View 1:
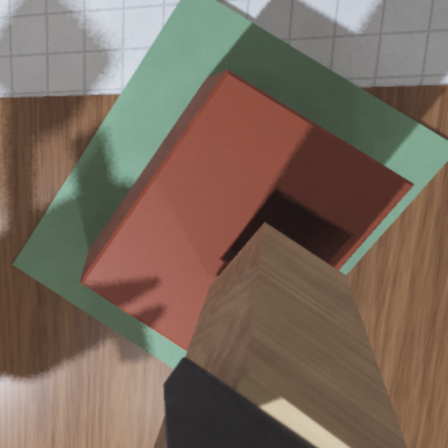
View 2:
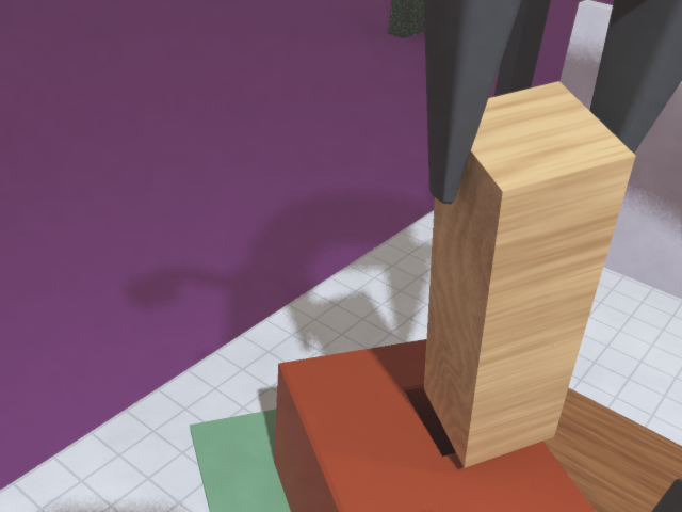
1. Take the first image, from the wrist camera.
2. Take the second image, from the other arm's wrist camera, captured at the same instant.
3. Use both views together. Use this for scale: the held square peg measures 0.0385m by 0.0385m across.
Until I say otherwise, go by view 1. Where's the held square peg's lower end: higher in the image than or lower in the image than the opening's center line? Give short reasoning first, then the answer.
Tip at (274, 281), opening at (285, 247)
Gap along the axis ≈ 13.2 mm
Pushed straight in, it lands at (266, 272)
Its miss has a component of 26.0 px down in the image
Scale that way ≈ 2.09 px/mm
Offset = 26.0 / 2.09 = 12.4 mm
Final answer: Lower
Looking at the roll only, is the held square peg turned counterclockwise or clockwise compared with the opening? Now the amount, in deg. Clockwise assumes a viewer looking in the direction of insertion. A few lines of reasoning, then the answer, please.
Across its tip, its midline runs from (236, 255) to (313, 308)
Matched to the opening, that would run from (236, 255) to (313, 308)
So it's rolled about 0°
Final answer: 0°
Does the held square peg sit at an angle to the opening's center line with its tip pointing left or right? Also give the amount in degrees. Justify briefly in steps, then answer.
Tip at (274, 281)
50 mm back along its center line: (272, 326)
If it were straight, that would be at (312, 325)
The difference has a component of 37.9 px left
At about 3.06 px/mm, that's 37.9 / 3.06 = 12.4 mm
Its back end leans asin(12.4 / 50) = 14° that way, so its tip points right
Final answer: Right, 14°
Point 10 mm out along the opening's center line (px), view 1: (292, 253)
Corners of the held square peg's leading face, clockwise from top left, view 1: (264, 222), (346, 275), (282, 338), (209, 286)
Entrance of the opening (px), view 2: (464, 411)
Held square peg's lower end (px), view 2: (487, 412)
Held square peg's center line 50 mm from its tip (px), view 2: (499, 334)
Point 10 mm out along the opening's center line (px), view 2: (468, 394)
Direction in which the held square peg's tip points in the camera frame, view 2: [0.05, 0.70, 0.71]
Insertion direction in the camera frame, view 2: [-0.08, 0.84, 0.54]
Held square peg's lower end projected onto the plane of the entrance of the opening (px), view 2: (481, 435)
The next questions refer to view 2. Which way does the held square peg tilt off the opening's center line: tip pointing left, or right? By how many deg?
Right, 3°
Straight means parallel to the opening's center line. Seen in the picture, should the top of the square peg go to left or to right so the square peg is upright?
right
